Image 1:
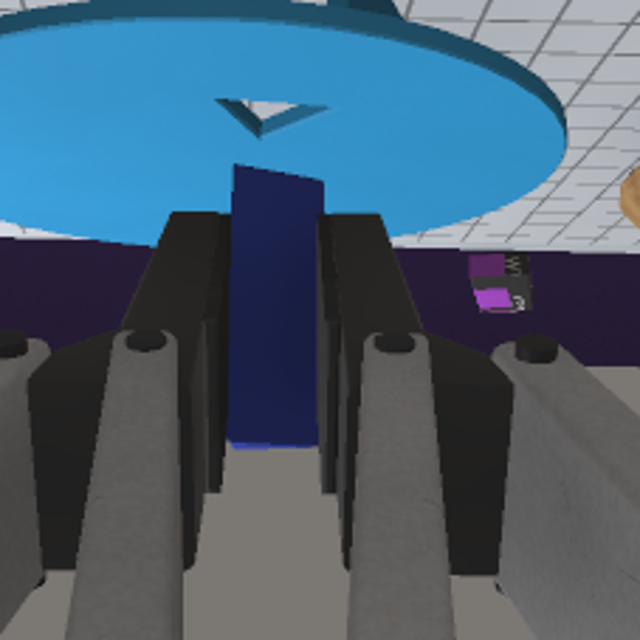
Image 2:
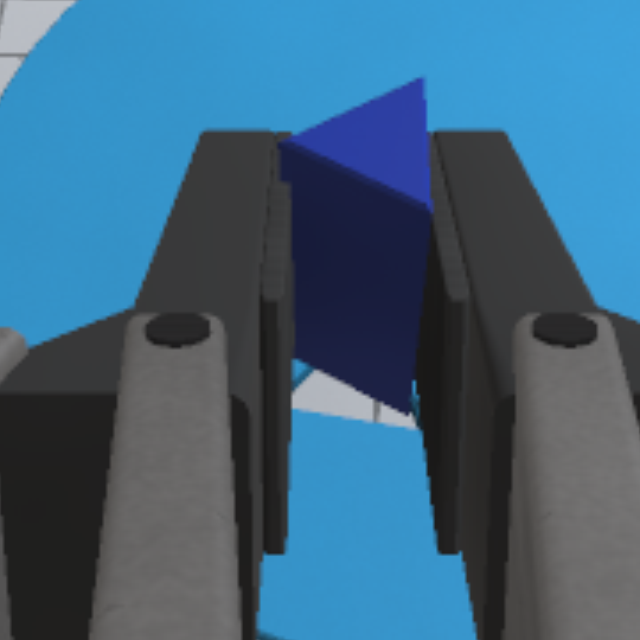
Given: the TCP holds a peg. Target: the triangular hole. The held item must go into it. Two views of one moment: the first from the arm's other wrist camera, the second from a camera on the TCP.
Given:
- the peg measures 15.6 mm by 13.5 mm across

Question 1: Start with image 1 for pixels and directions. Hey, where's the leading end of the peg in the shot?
(264, 178)

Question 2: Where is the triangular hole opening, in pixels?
(272, 116)

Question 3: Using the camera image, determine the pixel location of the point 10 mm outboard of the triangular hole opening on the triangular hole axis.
(271, 177)

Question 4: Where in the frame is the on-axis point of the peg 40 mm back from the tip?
(261, 443)

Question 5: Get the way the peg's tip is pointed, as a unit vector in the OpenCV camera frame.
[0.01, -0.97, 0.23]

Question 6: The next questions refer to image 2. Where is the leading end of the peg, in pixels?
(366, 356)

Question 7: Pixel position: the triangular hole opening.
(354, 375)

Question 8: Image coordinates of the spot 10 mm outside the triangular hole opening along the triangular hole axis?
(356, 334)

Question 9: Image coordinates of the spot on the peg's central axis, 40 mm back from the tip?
(378, 142)

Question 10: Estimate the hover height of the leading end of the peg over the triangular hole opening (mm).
11.3 mm

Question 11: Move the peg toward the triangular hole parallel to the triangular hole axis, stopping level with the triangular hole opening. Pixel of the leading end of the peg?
(364, 402)

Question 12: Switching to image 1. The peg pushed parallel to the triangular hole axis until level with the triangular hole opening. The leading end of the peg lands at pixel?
(265, 108)

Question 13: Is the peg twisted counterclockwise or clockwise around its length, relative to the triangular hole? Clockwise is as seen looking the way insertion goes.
Clockwise

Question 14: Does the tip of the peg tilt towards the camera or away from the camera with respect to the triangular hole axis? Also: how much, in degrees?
0 degrees

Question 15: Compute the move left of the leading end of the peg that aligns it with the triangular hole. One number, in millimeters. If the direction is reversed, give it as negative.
-1.1

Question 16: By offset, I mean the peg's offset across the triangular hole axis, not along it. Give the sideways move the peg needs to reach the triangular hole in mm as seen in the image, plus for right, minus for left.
+1.1 mm

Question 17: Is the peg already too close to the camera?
Yes

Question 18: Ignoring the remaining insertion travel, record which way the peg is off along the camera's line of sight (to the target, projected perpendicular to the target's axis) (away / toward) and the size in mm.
Toward, 3.5 mm
